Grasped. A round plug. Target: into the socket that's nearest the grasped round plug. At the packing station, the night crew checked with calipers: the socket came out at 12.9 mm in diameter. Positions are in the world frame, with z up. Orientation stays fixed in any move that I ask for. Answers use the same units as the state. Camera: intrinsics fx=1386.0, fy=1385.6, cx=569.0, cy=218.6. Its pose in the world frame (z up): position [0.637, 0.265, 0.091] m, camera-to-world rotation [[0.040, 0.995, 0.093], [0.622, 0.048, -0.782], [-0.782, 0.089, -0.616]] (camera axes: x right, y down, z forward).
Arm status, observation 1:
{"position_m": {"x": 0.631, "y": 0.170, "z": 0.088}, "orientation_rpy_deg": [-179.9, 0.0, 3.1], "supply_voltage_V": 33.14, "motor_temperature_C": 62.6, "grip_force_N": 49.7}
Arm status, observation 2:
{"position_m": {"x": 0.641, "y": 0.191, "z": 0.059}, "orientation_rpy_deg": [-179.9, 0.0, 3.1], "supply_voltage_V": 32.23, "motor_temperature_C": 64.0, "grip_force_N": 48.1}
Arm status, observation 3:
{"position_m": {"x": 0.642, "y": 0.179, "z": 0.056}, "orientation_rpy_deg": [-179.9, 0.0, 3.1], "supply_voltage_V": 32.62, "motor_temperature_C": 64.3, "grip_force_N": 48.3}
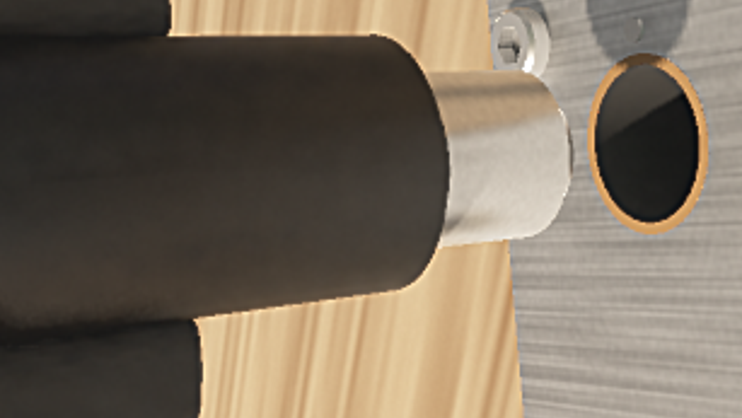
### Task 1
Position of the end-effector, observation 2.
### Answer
{"x": 0.641, "y": 0.191, "z": 0.059}
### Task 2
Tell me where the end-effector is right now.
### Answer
{"x": 0.642, "y": 0.179, "z": 0.056}
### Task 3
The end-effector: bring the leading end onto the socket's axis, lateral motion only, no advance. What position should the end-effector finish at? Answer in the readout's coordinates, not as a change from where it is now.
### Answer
{"x": 0.642, "y": 0.179, "z": 0.056}
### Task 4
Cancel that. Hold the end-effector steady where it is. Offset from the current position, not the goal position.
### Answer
{"x": 0.000, "y": 0.000, "z": 0.000}
